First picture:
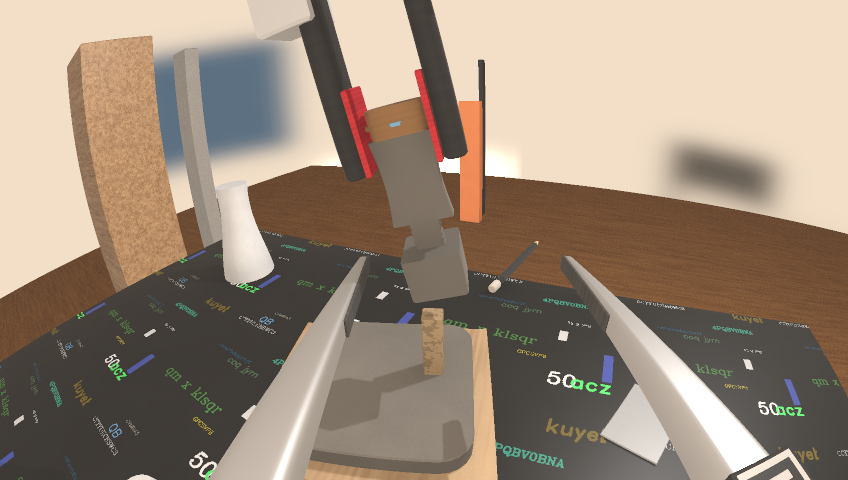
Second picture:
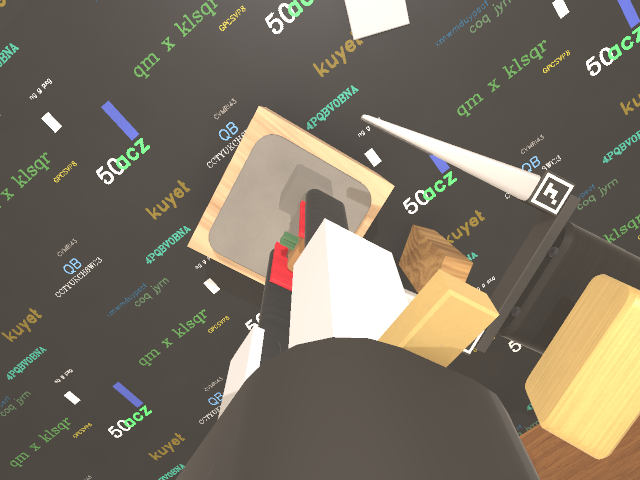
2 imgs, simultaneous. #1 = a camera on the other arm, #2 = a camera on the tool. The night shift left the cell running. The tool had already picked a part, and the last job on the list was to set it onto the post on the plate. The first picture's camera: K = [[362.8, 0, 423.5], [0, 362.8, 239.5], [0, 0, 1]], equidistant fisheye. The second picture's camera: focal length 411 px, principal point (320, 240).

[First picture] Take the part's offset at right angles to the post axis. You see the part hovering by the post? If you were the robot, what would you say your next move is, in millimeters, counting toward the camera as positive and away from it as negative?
-1.8 mm
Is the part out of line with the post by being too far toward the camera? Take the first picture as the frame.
Yes
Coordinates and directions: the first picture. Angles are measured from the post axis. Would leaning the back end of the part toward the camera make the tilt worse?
Yes
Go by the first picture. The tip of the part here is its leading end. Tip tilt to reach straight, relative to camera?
4° toward the camera.
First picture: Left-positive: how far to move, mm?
3.7 mm
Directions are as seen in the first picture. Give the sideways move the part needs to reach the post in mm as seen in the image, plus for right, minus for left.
-3.7 mm
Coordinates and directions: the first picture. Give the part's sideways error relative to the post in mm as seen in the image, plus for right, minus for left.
+3.7 mm
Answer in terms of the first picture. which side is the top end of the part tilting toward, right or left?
left
